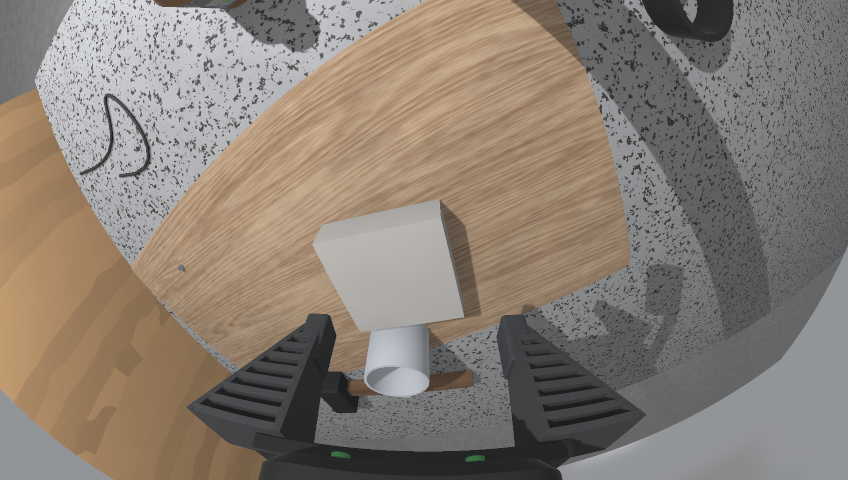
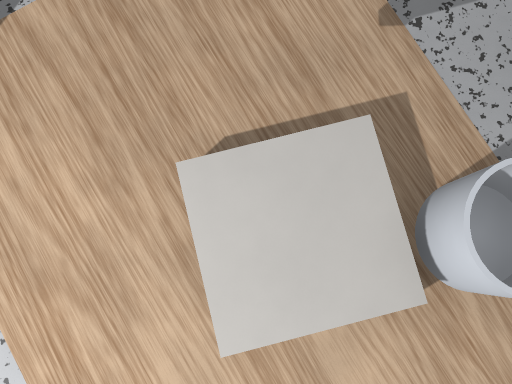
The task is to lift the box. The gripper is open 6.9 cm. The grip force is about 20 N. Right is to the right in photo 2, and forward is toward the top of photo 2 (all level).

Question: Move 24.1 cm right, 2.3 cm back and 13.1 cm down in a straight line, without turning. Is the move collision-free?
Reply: No.
